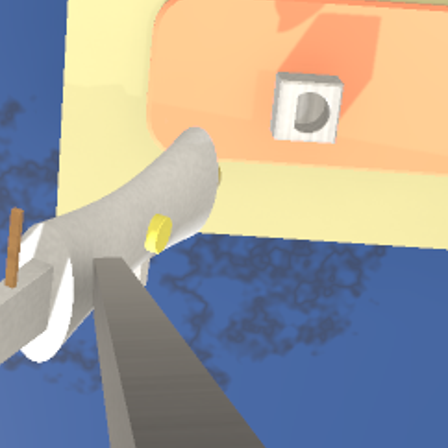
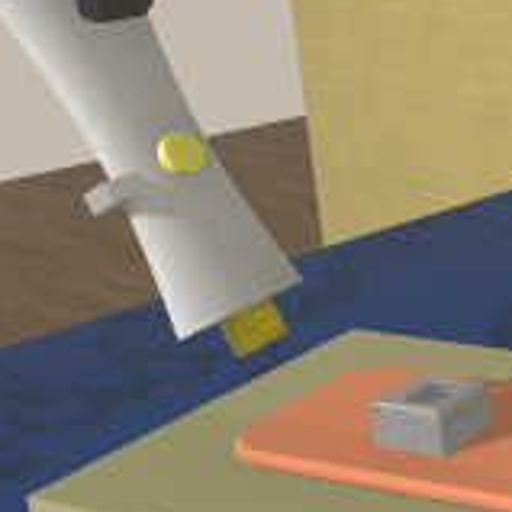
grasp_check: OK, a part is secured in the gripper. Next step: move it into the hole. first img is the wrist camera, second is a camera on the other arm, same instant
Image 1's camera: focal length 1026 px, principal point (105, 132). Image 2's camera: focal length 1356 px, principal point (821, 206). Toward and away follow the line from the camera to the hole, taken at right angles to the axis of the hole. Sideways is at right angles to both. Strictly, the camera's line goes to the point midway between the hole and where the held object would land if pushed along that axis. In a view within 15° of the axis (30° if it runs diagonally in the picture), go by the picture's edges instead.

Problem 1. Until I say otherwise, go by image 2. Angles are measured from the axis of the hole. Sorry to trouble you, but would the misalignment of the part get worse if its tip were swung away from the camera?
No

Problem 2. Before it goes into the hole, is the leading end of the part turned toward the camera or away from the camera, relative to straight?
toward

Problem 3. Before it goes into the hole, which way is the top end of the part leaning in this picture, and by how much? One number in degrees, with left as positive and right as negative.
20°

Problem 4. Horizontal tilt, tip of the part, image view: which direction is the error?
Right

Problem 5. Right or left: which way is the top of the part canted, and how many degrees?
Left, 20 degrees

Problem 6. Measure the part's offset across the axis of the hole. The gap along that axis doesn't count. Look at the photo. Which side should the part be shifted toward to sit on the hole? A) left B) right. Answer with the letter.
B
